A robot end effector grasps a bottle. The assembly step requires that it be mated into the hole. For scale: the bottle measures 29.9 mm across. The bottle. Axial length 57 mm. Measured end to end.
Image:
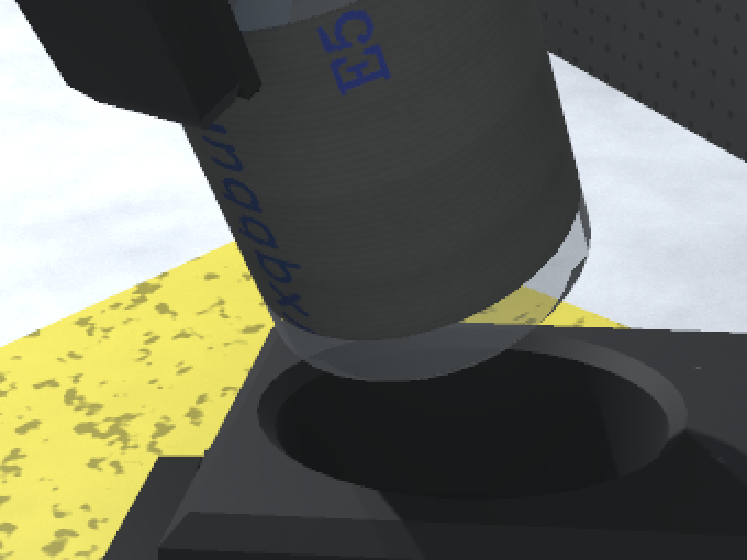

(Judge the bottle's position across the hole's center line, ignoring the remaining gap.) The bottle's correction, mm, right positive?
3.6 mm

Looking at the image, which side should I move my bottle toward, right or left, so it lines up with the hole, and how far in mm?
Right, 3.6 mm

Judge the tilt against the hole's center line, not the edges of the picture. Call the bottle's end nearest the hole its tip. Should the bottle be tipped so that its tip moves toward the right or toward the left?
Its tip should move toward the left.

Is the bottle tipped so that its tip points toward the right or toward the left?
Its tip points toward the right.

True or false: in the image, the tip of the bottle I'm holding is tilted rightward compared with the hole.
True

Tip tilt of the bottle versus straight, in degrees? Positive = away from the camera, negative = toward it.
+21°

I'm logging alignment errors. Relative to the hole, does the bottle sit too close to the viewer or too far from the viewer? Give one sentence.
It sits too close to the viewer.

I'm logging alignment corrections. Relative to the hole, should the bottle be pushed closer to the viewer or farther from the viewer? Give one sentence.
It should be pushed farther from the viewer.
